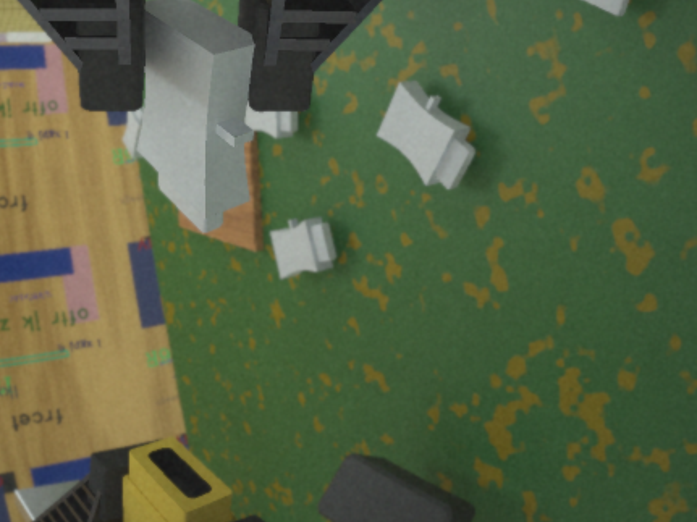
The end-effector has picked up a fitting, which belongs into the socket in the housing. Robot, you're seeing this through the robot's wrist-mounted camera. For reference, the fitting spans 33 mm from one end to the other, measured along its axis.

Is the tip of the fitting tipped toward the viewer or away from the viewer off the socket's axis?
Away
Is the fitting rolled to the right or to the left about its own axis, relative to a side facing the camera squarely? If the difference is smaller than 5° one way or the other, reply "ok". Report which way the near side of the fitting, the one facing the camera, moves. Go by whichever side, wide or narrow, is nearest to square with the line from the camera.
Right
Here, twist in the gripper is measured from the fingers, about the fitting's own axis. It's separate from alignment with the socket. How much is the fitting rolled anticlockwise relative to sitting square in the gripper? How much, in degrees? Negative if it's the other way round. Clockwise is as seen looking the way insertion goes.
30.6
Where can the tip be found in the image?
[189, 206]
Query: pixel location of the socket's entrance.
[178, 471]
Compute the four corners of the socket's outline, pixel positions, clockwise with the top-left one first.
[144, 453], [169, 445], [215, 490], [189, 500]
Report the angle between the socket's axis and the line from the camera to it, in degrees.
47.9
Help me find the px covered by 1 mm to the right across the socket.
5.1
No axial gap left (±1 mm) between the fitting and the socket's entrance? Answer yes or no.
No
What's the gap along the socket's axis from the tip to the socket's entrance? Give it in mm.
57.5 mm
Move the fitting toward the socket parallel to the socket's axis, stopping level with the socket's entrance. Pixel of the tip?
[179, 471]
